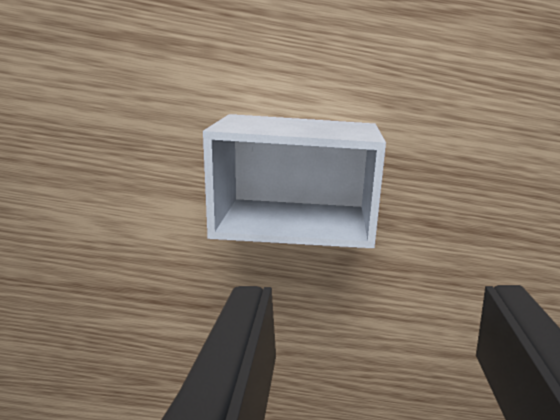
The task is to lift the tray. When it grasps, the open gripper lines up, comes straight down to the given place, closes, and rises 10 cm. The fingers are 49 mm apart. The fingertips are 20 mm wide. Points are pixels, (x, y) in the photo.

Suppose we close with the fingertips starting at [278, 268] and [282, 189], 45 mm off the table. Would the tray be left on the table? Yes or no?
No
